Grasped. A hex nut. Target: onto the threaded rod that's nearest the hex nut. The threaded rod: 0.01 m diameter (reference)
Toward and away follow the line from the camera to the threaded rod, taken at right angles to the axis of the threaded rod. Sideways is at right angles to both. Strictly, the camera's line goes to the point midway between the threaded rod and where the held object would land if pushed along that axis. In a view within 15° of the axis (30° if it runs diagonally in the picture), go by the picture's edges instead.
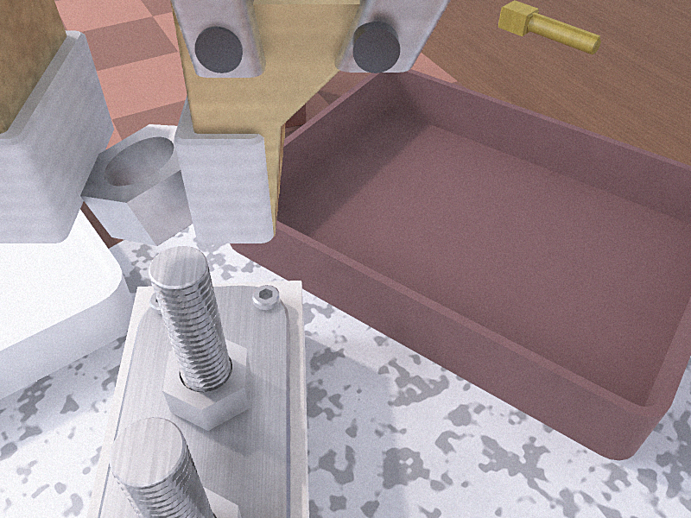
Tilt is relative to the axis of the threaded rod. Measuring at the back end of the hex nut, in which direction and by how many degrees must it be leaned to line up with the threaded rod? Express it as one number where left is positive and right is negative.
-15°
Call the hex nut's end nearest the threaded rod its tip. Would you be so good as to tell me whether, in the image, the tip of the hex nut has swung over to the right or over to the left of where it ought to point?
It has swung 15° over to the right.
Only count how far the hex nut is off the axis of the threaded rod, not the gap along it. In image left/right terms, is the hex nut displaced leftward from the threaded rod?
No
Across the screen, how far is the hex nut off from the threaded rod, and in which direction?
0.8 mm to the right
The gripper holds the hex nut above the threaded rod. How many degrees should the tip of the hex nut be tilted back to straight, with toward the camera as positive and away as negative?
-6°
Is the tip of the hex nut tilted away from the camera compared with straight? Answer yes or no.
no
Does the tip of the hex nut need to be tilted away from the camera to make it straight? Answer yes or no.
yes
